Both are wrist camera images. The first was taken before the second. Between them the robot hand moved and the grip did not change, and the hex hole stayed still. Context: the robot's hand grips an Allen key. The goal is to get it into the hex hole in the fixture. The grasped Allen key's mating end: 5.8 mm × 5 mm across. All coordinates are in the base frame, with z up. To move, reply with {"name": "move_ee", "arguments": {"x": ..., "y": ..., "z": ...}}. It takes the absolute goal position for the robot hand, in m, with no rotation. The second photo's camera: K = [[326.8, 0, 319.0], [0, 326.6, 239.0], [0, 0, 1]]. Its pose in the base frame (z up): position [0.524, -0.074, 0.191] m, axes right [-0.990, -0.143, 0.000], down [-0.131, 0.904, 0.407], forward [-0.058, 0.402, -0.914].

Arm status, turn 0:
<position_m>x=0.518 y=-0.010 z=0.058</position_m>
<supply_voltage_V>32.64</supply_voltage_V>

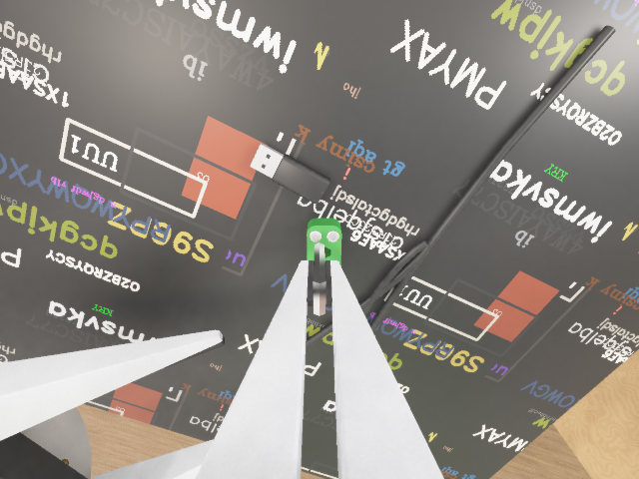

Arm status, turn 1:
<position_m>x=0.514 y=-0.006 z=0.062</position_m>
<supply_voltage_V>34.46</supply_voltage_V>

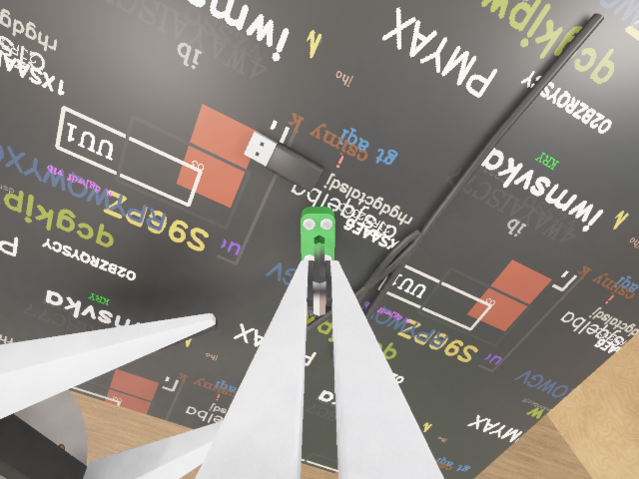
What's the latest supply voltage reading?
34.46 V
